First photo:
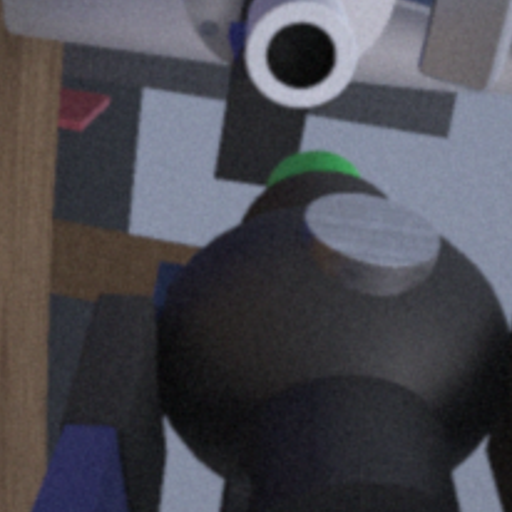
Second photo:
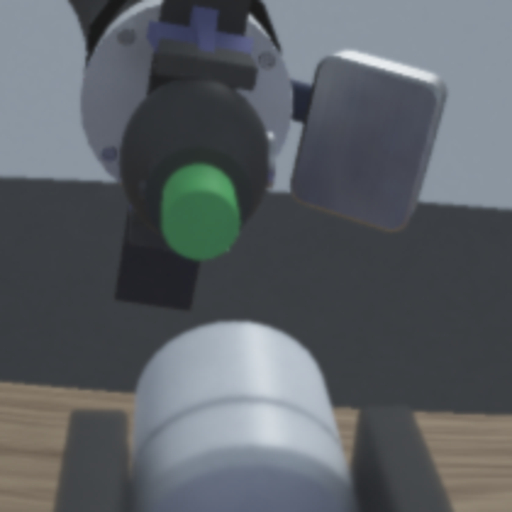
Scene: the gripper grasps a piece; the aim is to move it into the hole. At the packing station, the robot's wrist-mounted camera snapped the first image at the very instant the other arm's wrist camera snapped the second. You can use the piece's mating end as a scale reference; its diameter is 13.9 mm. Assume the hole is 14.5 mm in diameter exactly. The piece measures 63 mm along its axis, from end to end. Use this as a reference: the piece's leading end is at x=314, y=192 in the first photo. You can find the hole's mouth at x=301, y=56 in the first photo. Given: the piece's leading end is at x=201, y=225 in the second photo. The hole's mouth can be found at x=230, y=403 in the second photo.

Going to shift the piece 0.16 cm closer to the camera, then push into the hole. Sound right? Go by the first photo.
Yes. It's already straight, so go ahead.
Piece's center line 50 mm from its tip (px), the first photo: x=341, y=448
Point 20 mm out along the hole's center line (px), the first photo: x=305, y=91
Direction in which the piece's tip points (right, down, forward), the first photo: [0.00, -0.41, 0.91]
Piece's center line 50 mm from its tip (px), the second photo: x=193, y=145
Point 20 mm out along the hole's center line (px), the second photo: x=221, y=322
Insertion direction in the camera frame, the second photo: [0.00, 0.42, -0.91]
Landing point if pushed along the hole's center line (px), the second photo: x=216, y=402
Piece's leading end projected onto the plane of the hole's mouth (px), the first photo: x=300, y=63

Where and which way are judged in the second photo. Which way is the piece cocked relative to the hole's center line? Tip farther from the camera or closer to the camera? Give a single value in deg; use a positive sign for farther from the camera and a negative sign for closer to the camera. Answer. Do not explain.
0
